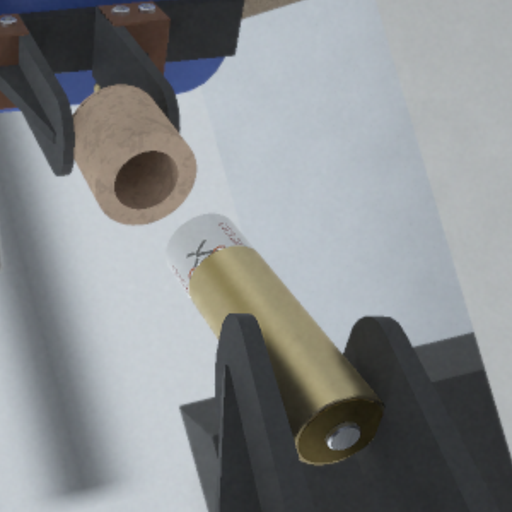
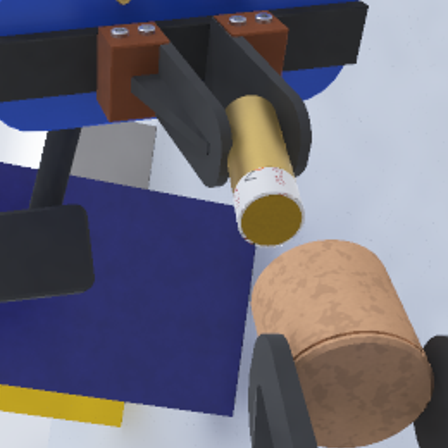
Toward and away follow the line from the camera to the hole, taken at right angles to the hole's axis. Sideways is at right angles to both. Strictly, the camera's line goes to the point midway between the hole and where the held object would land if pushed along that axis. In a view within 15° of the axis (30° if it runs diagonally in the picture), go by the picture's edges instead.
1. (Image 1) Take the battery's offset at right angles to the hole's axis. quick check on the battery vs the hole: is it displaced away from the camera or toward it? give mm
toward the camera, 6.3 mm
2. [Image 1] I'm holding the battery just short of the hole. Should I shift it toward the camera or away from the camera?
I should shift it away from the camera.
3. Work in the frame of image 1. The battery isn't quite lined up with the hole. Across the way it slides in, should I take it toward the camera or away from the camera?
away
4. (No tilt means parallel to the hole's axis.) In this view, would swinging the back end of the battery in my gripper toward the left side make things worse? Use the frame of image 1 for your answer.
No
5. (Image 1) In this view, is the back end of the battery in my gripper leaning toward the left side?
No
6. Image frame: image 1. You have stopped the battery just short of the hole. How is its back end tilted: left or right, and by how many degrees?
Right, 2°
